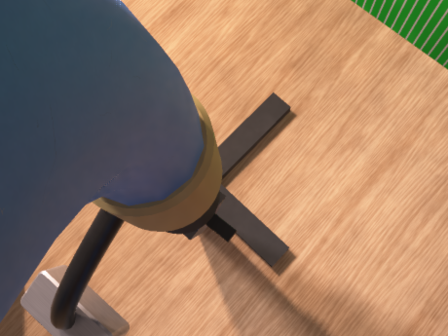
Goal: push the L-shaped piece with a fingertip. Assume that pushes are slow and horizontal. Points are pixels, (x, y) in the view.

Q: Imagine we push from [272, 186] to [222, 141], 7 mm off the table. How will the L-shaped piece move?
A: It slides, and turns counterclockwise by about 10° (seen from above).
